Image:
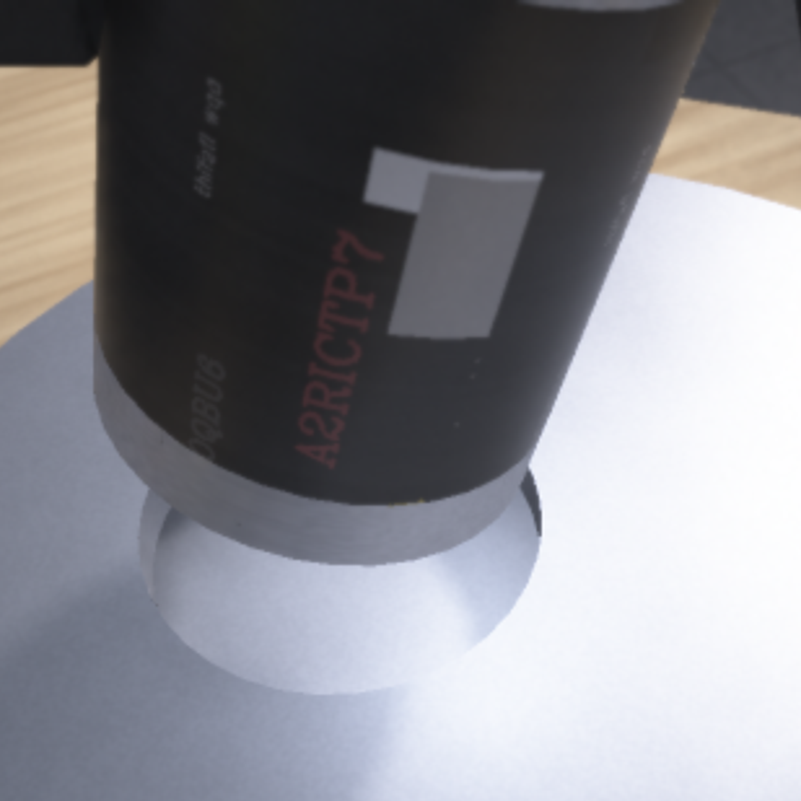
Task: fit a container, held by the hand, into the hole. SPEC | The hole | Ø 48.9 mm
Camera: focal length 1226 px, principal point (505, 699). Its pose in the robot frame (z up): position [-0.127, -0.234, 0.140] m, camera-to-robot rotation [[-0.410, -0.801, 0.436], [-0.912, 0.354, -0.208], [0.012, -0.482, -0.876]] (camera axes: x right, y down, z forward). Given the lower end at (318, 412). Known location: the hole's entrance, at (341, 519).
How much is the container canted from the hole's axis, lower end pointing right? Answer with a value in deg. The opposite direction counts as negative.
-16

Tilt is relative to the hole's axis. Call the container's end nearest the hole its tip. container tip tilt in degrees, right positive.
-16

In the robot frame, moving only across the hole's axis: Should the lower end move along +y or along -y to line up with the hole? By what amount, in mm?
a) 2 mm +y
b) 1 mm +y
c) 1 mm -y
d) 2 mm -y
c

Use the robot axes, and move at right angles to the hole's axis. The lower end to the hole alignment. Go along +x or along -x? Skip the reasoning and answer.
+x

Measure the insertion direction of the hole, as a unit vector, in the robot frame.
[0.00, 0.00, -1.00]

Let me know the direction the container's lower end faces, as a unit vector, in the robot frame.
[0.00, 0.29, -0.96]

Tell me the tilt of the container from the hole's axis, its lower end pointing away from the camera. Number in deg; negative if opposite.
-3

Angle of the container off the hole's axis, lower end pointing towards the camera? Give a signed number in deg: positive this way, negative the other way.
3

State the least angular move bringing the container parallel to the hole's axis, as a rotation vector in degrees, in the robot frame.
[-17, 0, 0]

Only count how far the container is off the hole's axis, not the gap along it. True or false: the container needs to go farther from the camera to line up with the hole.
True

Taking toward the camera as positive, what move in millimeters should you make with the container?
-2 mm
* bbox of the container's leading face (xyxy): [113, 284, 505, 562]
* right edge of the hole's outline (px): (537, 488)
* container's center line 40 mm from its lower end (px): (397, 41)
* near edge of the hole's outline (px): (371, 690)
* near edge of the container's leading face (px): (348, 563)
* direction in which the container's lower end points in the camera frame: [-0.28, 0.56, 0.78]
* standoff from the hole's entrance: 21 mm
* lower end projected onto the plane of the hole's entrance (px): (340, 534)
